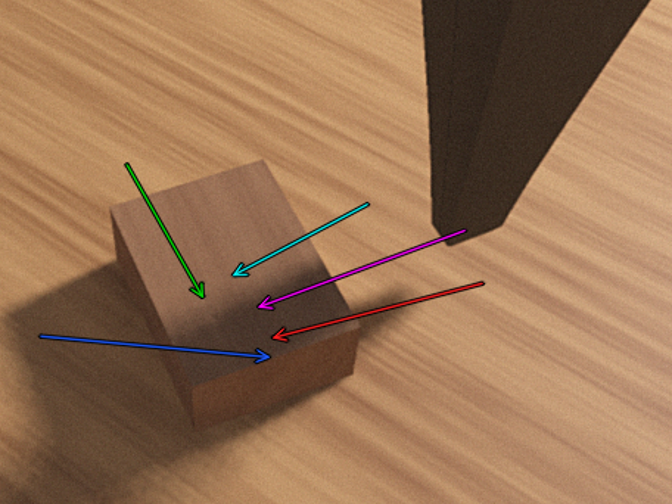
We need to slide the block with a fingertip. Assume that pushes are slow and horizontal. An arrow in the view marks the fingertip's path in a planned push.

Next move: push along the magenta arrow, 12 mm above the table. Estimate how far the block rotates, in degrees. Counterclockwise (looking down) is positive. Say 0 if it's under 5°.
-20
